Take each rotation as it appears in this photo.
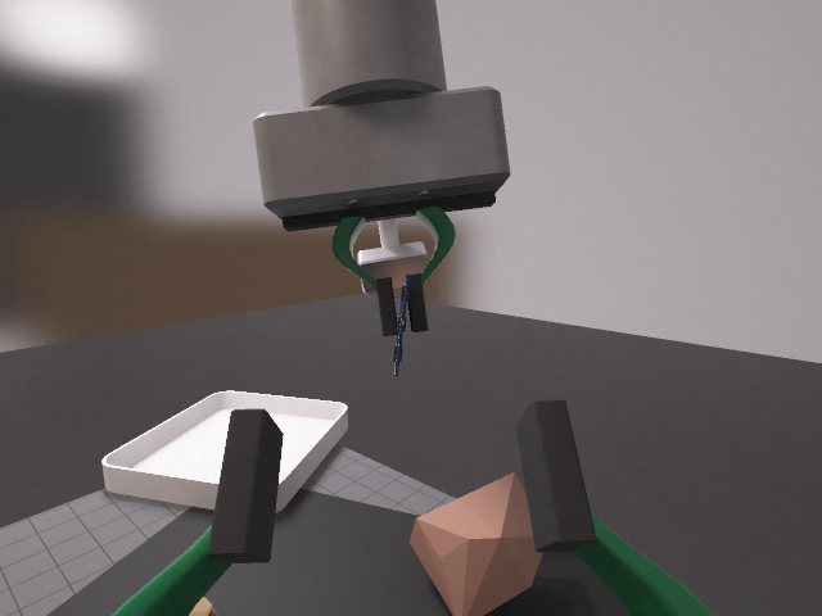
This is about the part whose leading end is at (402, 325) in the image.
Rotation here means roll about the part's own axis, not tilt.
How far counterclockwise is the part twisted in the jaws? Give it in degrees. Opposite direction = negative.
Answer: -15
